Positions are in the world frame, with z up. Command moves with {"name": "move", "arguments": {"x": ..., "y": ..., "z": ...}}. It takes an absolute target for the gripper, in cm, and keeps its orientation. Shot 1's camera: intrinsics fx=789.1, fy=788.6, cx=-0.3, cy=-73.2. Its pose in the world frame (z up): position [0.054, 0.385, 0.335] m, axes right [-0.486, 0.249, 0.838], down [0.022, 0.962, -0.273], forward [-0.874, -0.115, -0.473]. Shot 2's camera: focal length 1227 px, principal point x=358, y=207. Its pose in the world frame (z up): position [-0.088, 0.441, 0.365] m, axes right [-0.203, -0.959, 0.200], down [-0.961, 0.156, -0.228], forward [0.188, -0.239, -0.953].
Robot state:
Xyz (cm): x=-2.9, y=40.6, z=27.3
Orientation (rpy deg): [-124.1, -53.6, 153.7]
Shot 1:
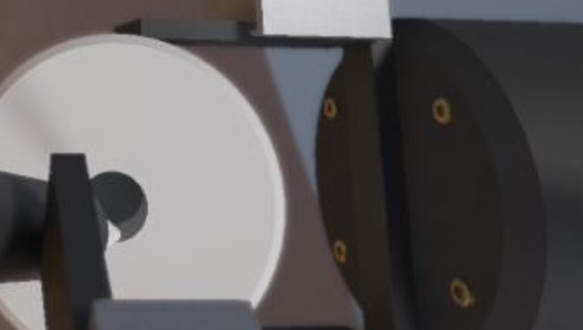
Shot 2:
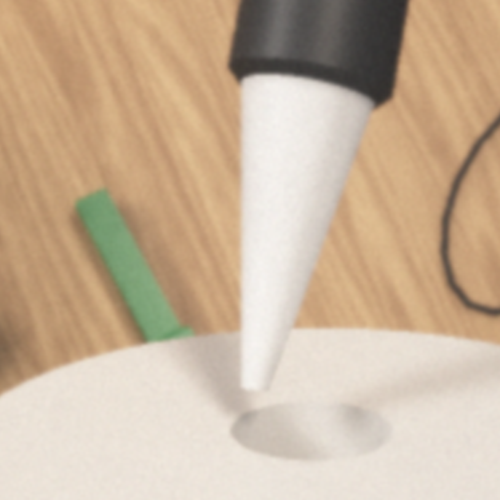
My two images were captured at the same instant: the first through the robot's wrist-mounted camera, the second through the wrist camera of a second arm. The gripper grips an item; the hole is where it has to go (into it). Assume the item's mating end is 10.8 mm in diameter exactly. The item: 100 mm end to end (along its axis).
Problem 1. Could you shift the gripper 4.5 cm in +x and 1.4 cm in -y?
{"name": "move", "arguments": {"x": 1.6, "y": 39.2, "z": 27.3}}
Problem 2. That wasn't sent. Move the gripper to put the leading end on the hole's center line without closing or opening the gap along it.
{"name": "move", "arguments": {"x": -3.0, "y": 40.2, "z": 27.4}}
